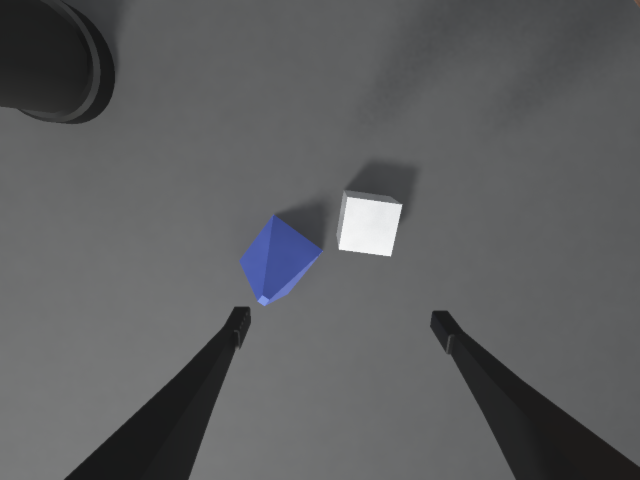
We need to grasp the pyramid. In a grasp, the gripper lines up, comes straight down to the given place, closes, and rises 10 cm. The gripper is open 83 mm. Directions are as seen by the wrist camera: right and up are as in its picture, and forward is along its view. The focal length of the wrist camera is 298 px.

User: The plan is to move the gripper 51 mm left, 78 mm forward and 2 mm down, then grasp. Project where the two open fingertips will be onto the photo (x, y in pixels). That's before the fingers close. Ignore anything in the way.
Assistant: [205, 291] and [320, 293]

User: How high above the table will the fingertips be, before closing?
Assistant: 78 mm

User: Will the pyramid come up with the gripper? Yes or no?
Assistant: Yes
